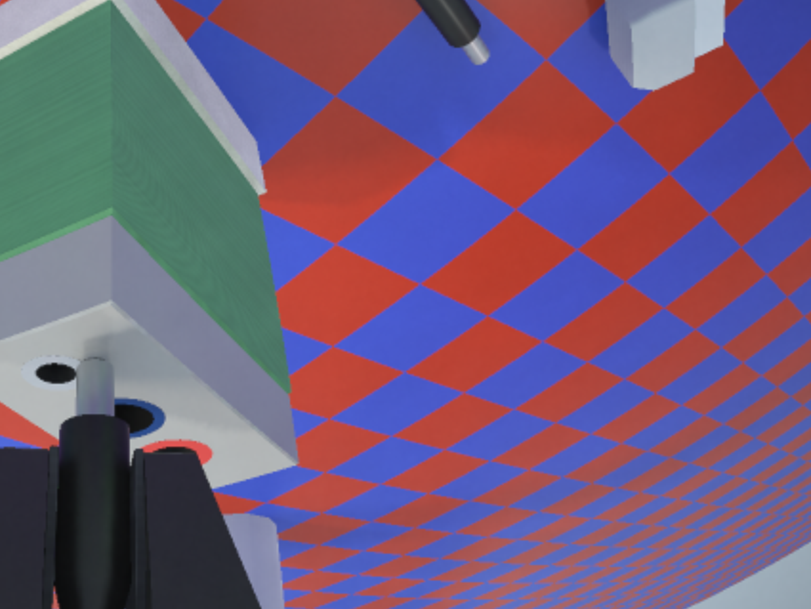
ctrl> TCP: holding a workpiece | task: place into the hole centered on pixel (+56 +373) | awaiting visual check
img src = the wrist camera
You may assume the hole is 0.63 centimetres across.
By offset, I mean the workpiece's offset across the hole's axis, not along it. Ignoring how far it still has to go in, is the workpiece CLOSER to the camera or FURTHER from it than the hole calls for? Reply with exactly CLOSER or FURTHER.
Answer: CLOSER

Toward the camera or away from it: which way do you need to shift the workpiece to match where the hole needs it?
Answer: Away

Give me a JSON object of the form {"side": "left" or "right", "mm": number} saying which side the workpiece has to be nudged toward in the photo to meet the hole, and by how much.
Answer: {"side": "left", "mm": 5.8}

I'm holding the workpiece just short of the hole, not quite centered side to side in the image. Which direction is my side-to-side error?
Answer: Rightward.
